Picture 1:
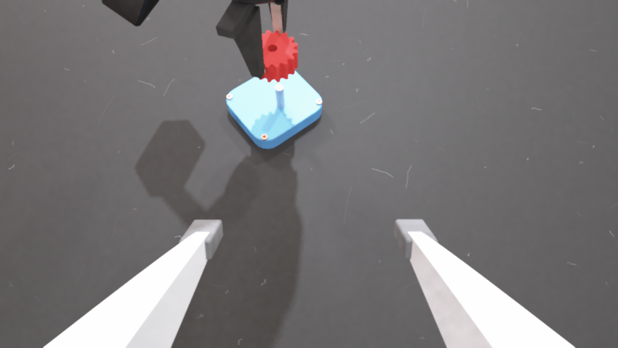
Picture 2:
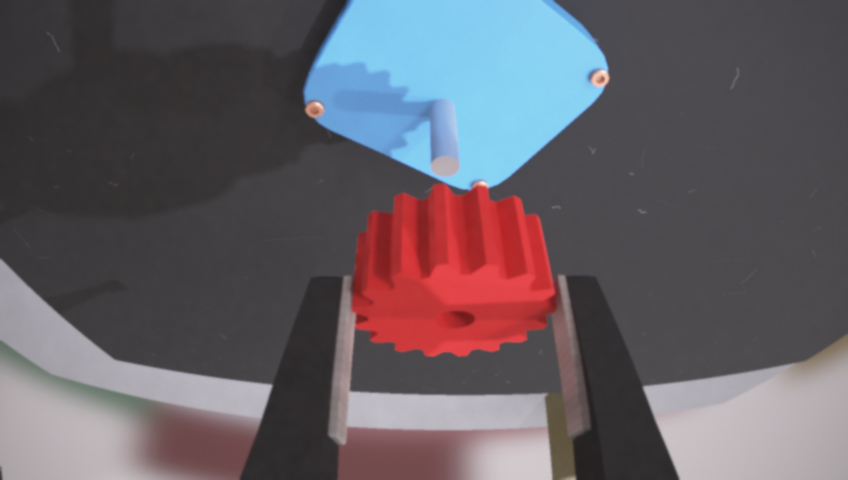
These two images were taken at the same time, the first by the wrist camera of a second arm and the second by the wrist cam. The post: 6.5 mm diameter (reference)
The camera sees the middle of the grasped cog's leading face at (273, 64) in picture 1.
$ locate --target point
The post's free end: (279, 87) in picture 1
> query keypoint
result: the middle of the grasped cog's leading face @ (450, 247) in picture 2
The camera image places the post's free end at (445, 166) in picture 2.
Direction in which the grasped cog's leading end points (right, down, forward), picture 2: [-0.01, -0.81, 0.59]
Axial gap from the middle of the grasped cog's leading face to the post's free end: 23.4 mm
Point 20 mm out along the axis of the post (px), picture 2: (448, 240)
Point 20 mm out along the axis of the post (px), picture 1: (277, 68)

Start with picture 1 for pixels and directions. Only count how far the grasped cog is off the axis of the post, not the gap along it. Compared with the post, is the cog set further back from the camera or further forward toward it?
Further back

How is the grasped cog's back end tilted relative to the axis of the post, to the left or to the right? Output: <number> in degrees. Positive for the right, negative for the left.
0
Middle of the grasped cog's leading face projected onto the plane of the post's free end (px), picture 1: (276, 86)
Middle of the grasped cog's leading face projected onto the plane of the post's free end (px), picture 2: (446, 158)

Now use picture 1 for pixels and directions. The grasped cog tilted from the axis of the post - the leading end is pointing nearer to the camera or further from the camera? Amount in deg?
Nearer, 1 degree
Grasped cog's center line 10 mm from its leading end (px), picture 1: (272, 53)
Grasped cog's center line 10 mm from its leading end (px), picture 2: (453, 296)

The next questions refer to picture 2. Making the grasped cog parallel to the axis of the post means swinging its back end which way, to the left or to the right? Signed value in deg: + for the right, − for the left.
-1
